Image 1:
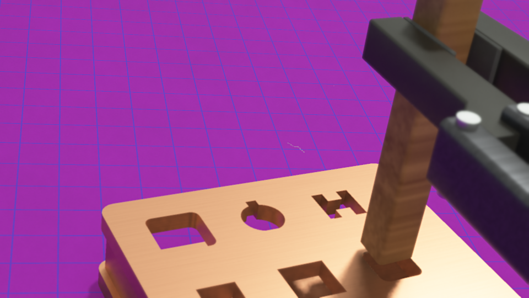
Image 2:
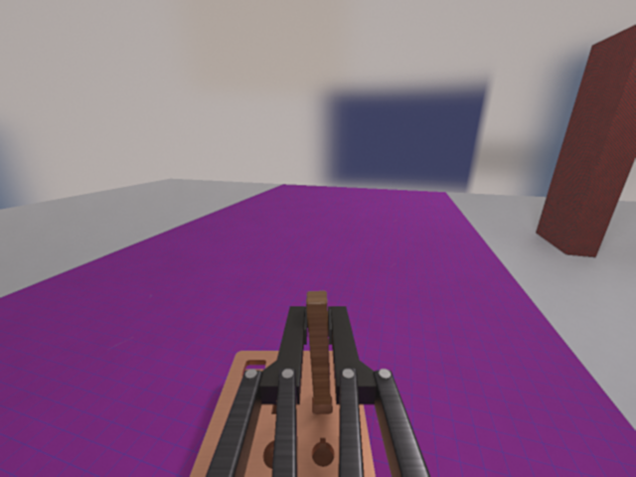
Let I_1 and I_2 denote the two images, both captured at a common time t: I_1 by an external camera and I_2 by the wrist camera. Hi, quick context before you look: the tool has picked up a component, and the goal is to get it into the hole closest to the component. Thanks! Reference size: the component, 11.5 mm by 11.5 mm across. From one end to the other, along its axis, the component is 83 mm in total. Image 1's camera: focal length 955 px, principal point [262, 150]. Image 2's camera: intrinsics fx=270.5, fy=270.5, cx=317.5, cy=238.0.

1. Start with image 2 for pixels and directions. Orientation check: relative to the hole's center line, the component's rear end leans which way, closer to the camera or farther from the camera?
closer
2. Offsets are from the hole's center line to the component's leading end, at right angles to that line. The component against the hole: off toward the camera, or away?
away
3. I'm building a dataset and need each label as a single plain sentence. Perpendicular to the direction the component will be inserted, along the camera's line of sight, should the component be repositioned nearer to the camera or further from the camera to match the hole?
It should be repositioned nearer to the camera.
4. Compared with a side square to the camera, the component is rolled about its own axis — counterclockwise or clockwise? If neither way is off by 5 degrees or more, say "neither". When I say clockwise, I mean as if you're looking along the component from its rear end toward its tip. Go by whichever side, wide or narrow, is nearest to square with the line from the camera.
neither
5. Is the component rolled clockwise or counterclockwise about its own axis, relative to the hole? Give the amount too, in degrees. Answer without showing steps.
0 degrees
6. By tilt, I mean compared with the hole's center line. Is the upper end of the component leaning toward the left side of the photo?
Yes
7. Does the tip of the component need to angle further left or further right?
Further left
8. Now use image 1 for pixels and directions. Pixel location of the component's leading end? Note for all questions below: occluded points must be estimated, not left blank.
[385, 250]
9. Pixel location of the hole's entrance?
[391, 263]
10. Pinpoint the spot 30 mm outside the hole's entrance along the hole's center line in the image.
[414, 173]
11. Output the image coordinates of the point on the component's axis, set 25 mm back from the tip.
[403, 180]
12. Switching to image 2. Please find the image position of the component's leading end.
[322, 397]
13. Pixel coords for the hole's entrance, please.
[322, 404]
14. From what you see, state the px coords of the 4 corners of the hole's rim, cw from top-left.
[312, 395], [331, 395], [332, 413], [312, 413]
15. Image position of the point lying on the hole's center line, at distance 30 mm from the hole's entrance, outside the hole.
[322, 370]
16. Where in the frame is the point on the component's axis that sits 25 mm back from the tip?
[320, 371]
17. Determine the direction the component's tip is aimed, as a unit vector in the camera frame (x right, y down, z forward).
[0.04, 0.91, 0.41]
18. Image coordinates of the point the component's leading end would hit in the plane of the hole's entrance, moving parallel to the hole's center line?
[322, 398]
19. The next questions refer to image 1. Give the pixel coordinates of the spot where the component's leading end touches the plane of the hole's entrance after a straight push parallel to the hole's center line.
[384, 255]
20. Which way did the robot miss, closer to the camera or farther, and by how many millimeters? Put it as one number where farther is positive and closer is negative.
+3.0 mm
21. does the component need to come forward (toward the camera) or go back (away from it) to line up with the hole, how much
forward, 3.0 mm
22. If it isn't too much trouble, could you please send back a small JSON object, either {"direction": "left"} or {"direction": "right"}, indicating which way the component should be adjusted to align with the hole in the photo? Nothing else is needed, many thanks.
{"direction": "right"}
